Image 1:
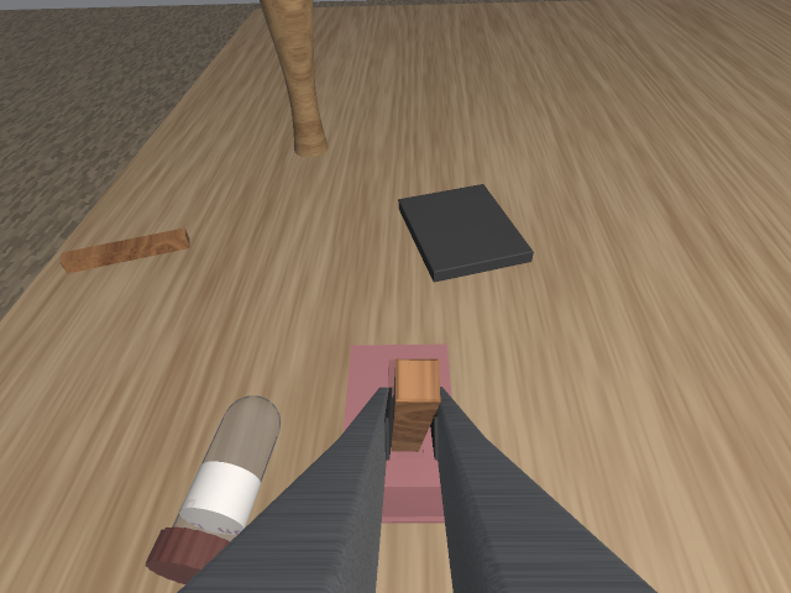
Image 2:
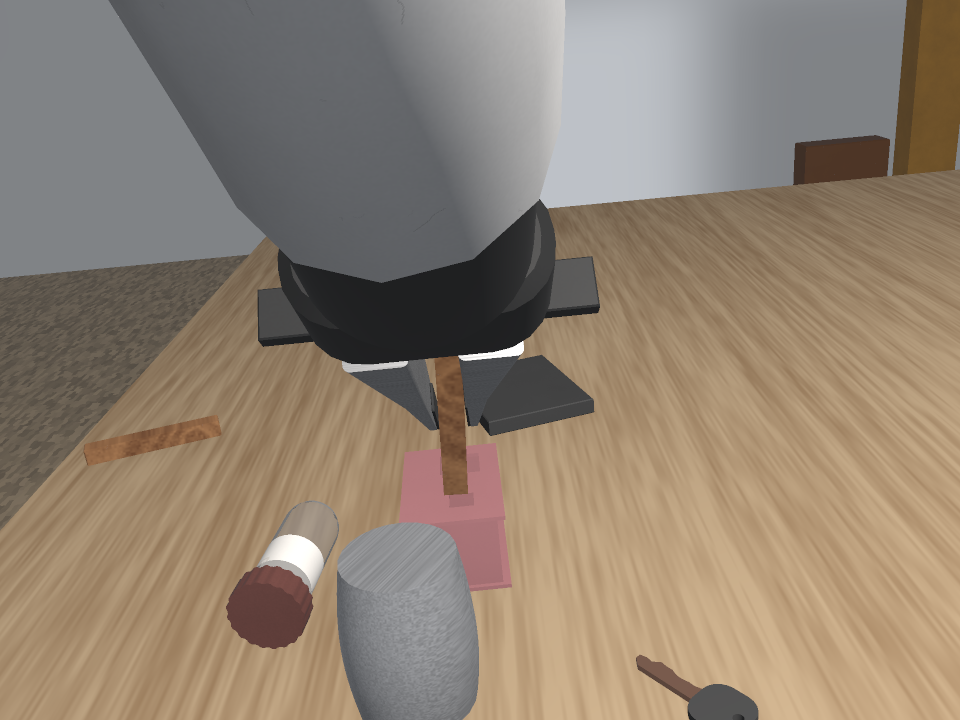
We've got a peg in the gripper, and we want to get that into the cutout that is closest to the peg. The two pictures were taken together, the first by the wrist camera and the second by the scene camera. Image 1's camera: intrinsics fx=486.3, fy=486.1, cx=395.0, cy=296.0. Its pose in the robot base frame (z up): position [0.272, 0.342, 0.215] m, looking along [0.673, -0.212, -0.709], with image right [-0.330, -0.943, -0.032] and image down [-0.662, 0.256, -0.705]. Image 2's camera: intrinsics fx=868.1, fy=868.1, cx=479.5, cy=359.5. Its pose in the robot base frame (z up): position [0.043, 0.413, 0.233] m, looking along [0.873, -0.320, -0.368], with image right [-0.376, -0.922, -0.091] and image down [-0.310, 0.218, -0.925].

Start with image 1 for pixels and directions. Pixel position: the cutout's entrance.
(409, 445)

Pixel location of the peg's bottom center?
(404, 437)

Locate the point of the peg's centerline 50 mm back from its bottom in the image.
(411, 408)

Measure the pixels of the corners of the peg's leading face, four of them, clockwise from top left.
(392, 425), (416, 425), (416, 450), (392, 450)

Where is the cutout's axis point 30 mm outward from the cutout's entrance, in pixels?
(408, 403)

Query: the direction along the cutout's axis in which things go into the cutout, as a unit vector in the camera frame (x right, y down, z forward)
[0.03, 0.70, 0.71]

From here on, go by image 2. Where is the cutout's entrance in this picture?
(461, 500)

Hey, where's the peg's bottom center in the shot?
(455, 486)

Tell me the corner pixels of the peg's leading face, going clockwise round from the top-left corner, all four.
(444, 479), (465, 477), (466, 493), (445, 495)

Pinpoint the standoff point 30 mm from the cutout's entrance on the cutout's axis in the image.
(454, 439)

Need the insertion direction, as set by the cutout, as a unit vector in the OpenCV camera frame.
[0.09, 0.93, 0.37]

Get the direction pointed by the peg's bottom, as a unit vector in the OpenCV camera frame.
[0.02, 0.76, 0.65]

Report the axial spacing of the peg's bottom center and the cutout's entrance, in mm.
7.7 mm

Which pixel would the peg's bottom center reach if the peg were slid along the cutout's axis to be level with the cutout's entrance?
(457, 501)

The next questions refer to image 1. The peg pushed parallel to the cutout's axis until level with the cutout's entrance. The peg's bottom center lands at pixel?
(405, 447)

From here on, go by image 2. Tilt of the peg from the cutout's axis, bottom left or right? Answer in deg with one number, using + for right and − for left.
-2

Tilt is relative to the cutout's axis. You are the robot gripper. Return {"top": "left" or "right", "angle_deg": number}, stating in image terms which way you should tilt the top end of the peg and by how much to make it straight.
{"top": "left", "angle_deg": 2}

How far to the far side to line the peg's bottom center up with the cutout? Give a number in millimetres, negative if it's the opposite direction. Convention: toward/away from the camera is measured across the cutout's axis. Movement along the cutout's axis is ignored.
0.8

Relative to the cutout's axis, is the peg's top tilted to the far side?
No

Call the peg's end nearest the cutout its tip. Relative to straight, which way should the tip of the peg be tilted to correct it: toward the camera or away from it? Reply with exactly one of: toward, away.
toward

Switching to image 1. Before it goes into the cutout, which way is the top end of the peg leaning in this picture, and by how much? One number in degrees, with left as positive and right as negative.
-3°

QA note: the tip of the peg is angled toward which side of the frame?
Left

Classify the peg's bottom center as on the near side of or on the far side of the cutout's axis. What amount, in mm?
Near side, 0.9 mm
